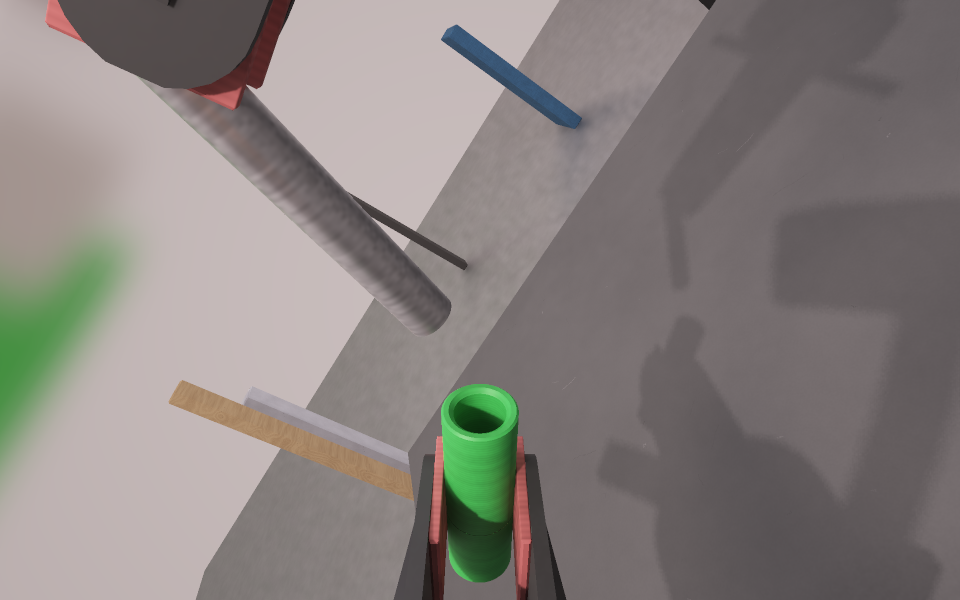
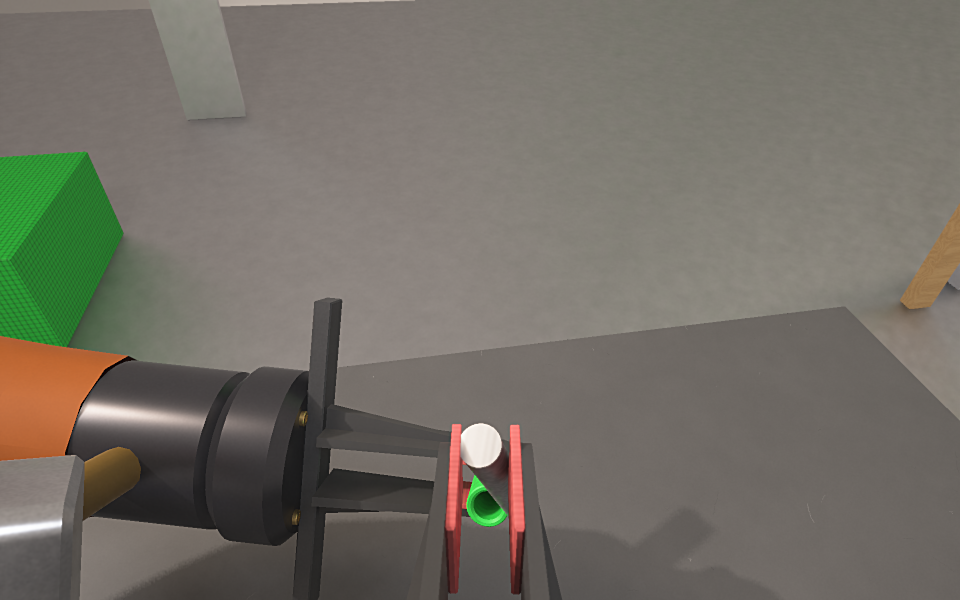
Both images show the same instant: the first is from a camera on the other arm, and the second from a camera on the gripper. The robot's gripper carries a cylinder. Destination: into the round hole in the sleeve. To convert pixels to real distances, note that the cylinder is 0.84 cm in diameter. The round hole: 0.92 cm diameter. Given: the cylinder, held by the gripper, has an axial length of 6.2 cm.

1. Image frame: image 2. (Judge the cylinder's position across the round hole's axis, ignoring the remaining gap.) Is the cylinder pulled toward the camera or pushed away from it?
pulled
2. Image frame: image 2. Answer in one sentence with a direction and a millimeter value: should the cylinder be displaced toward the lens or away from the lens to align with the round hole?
It should be displaced 8.7 mm away from the lens.
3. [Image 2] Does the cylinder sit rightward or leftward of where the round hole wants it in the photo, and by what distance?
Rightward, 8.3 mm
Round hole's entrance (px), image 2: (487, 506)
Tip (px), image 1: (430, 316)
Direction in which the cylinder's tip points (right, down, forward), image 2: [0.17, 0.47, 0.86]
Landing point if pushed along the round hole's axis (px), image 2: (518, 484)
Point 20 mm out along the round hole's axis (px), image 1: (479, 316)
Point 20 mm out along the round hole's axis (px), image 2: (481, 537)
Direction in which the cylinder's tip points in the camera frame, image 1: [0.53, 0.59, 0.60]
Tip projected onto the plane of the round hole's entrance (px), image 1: (434, 374)
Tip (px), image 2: (516, 503)
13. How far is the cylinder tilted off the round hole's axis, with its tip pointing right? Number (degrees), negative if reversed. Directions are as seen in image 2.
9.2
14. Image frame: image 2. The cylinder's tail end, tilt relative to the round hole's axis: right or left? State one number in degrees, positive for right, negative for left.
-9.2
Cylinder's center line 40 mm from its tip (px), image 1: (249, 136)
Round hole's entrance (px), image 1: (479, 409)
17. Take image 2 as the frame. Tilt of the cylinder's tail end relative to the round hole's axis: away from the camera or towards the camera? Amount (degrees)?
Towards, 32.3 degrees
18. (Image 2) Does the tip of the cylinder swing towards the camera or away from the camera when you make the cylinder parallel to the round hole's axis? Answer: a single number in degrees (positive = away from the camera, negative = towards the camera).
-32.3
